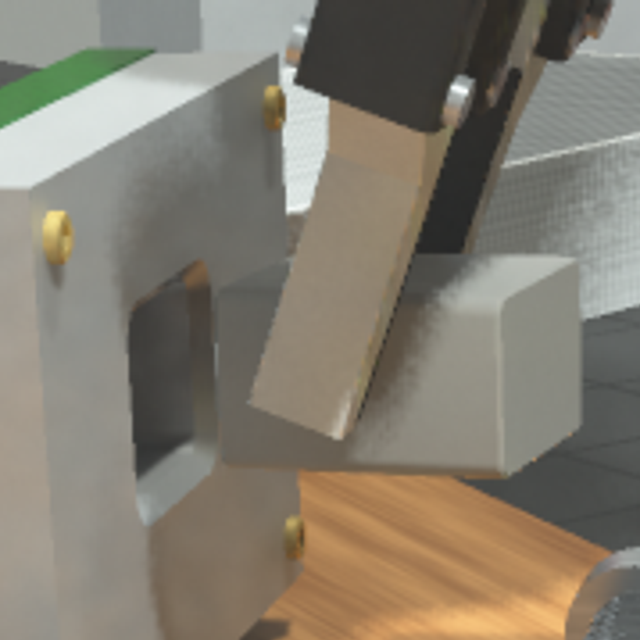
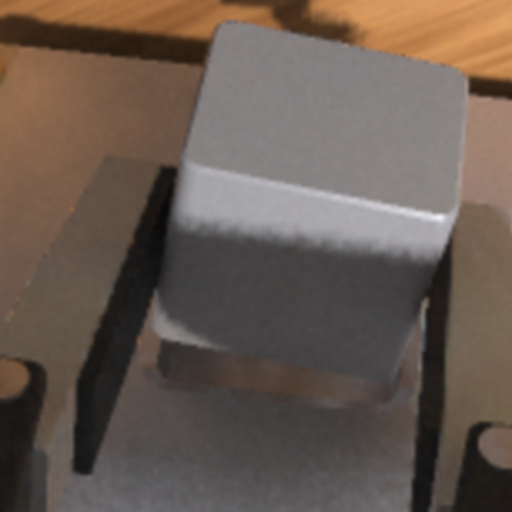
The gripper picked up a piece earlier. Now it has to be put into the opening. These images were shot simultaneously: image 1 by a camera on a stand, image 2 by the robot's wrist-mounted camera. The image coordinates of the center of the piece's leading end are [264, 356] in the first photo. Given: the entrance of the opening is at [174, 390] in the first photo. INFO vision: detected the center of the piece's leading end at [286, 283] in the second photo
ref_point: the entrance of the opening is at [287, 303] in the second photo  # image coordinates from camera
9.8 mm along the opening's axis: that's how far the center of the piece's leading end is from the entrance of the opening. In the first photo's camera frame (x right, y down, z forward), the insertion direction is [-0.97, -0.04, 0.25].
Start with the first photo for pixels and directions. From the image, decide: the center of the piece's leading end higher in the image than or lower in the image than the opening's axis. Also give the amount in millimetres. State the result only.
3.4 mm higher

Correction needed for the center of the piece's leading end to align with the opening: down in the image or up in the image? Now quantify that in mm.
3.4 mm down

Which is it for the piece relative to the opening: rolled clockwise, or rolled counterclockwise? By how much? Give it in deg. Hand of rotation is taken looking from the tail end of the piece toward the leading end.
1.2 deg clockwise

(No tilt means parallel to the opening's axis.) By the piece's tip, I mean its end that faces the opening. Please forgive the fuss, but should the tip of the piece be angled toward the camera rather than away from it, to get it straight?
Yes

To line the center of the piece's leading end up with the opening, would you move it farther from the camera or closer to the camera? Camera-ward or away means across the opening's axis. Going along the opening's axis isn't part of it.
farther

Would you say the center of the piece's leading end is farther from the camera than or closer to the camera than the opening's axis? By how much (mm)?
0.9 mm closer

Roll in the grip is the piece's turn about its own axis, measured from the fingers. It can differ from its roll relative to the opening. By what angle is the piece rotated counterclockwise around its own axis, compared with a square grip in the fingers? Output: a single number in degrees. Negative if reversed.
0.0

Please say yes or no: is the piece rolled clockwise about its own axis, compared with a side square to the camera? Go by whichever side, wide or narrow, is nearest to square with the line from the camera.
no
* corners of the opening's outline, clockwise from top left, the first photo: [132, 325], [204, 273], [214, 450], [143, 511]
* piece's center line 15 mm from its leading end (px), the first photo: [402, 361]
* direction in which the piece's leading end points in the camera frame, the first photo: [-0.93, -0.08, 0.36]
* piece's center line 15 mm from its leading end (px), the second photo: [308, 203]
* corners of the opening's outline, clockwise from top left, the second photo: [186, 218], [411, 243], [398, 397], [152, 369]
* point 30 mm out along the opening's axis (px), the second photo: [294, 139]
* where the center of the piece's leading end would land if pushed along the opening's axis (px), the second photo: [284, 332]
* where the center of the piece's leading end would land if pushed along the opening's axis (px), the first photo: [172, 356]
